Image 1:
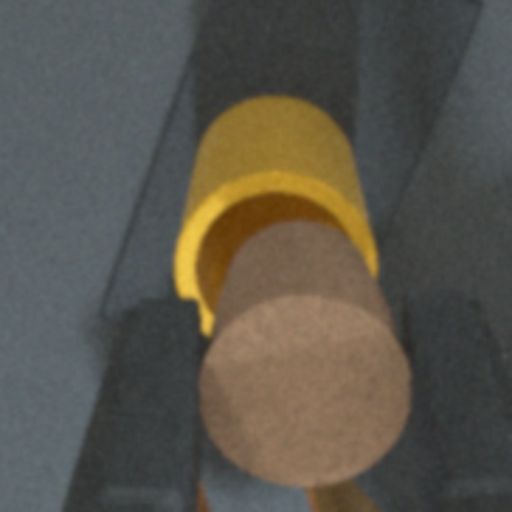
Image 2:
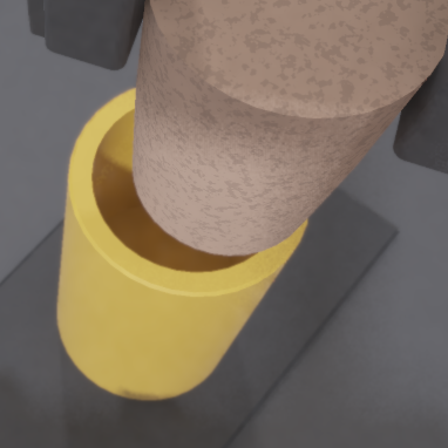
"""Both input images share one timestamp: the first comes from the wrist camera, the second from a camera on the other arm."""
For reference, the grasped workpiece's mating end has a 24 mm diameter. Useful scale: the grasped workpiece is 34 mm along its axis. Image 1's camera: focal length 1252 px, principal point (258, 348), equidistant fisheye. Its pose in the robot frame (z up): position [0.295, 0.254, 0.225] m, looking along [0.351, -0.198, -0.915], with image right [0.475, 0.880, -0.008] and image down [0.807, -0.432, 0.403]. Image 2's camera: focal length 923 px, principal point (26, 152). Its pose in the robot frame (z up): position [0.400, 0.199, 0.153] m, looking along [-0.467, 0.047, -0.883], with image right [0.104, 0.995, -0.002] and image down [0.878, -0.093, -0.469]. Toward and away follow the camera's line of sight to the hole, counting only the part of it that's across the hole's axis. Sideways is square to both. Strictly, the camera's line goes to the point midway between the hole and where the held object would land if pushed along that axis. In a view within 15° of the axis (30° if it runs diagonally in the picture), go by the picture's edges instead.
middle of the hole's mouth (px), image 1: (275, 269)
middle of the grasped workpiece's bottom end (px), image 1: (299, 291)
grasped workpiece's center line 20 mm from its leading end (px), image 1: (302, 347)
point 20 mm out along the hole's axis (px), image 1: (276, 321)
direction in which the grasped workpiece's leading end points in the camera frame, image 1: [0.01, -0.40, 0.91]
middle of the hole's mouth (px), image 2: (189, 180)
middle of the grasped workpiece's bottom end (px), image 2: (223, 170)
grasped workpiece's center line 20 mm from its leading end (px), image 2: (262, 77)
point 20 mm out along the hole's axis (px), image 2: (218, 95)
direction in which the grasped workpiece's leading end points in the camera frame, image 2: [0.00, 0.47, 0.88]
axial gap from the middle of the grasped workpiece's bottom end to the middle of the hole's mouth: 0.67 cm
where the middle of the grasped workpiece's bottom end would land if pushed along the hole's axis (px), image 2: (213, 195)
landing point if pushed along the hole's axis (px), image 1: (298, 275)
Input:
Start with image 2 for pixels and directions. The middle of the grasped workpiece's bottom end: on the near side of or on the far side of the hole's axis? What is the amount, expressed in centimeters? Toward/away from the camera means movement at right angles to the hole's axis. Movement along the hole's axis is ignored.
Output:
0.08 cm to the near side
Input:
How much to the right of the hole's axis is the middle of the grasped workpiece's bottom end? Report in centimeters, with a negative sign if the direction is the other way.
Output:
0.34
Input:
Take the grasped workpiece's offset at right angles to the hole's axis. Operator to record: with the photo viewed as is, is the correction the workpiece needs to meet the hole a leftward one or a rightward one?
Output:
Leftward
